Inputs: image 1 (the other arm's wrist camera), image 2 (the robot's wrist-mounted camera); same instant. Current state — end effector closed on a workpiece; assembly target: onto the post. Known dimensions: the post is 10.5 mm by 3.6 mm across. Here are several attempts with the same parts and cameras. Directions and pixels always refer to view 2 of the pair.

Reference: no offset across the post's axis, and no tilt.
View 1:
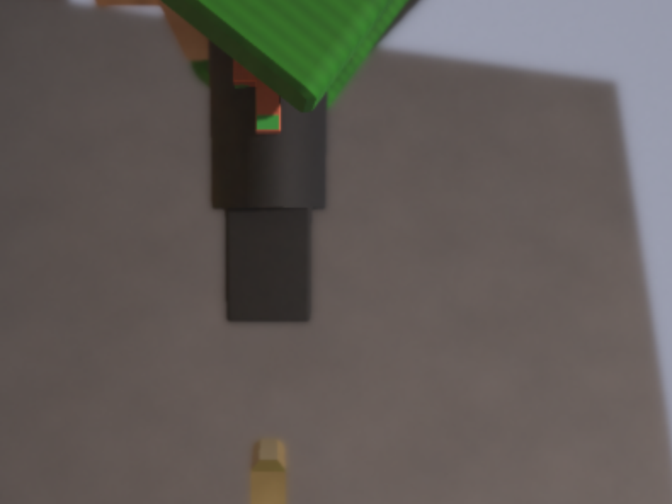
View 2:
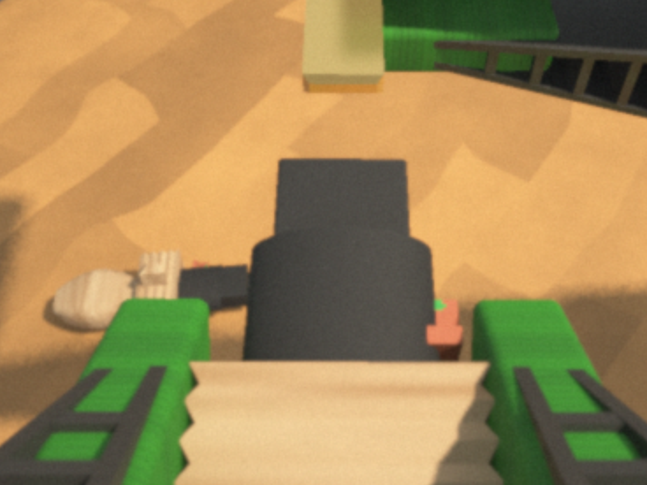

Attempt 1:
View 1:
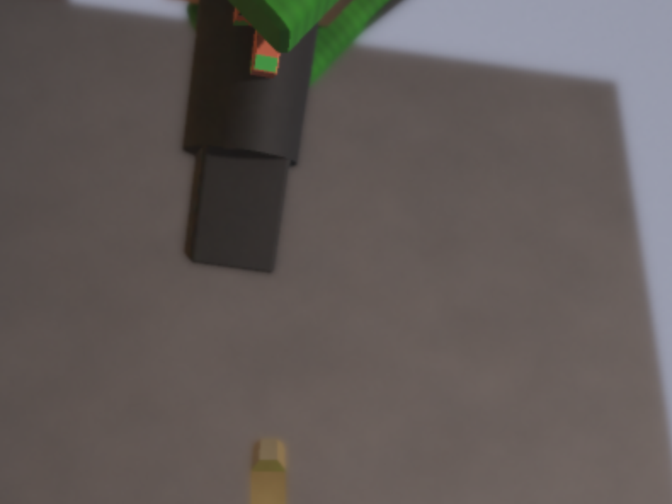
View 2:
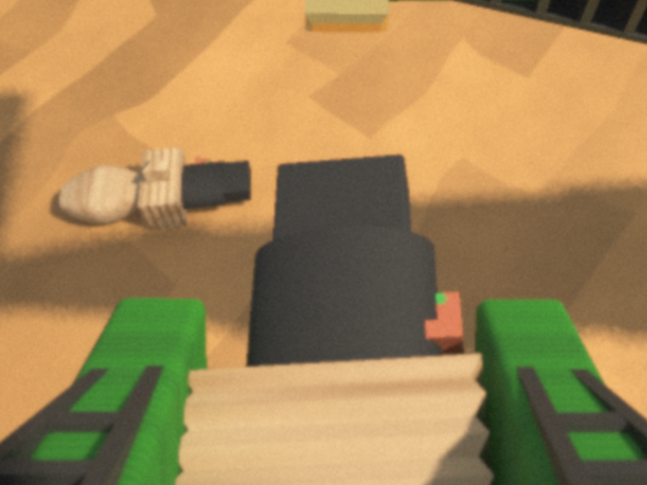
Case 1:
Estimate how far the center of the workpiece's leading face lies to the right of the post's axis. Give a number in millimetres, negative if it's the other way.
0
